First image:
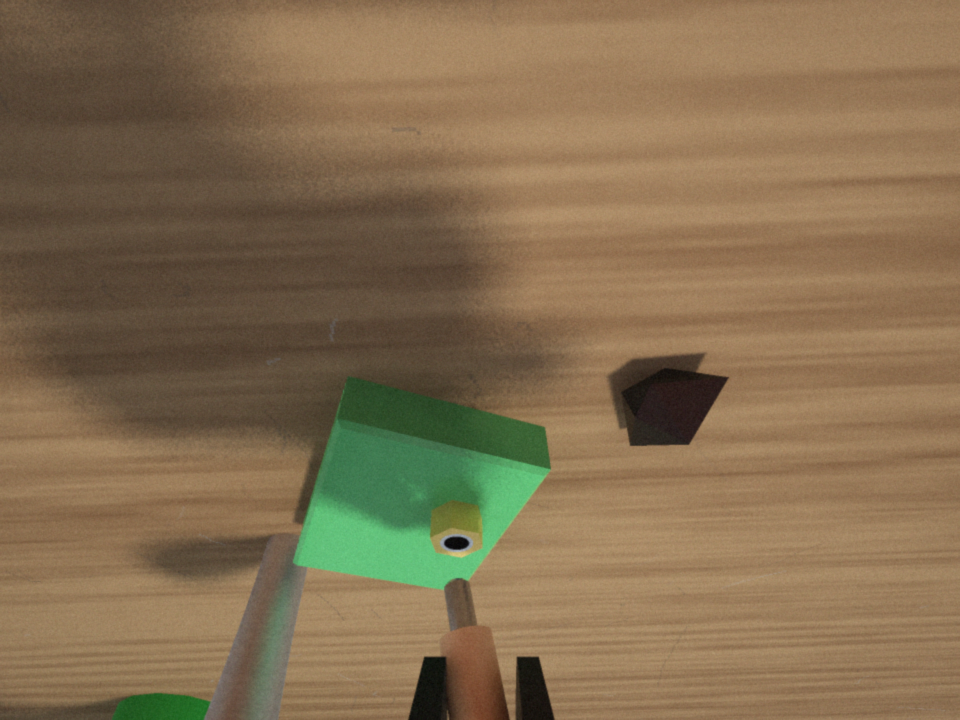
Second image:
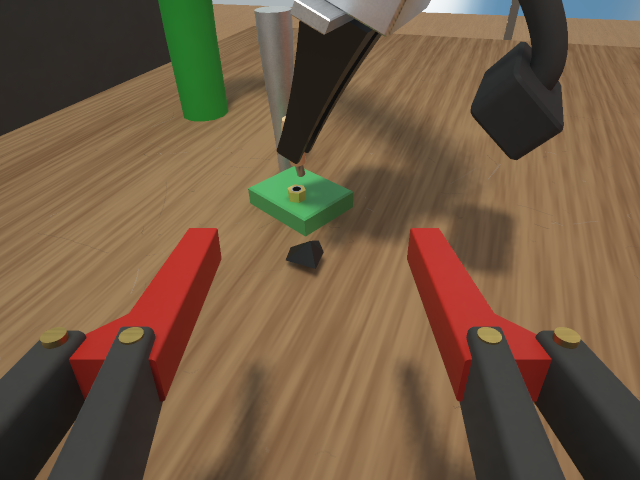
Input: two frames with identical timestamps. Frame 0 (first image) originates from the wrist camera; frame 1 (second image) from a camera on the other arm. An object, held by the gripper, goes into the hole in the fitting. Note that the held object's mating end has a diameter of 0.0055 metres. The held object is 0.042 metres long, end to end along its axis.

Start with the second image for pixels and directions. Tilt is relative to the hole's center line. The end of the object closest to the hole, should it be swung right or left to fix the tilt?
It should be swung left.

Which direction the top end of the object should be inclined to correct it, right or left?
It should be inclined to the right.

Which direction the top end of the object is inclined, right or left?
It is inclined to the left.

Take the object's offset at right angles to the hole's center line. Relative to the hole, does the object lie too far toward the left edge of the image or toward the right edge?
It lies too far toward the right edge.

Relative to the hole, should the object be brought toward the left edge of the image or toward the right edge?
It should be brought toward the left edge.

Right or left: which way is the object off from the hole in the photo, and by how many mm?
Right, 3.9 mm

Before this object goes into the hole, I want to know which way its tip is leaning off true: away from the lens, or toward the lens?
Away from the lens

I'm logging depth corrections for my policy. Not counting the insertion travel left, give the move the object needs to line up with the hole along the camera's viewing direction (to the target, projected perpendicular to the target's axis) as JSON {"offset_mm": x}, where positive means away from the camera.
{"offset_mm": 2.3}
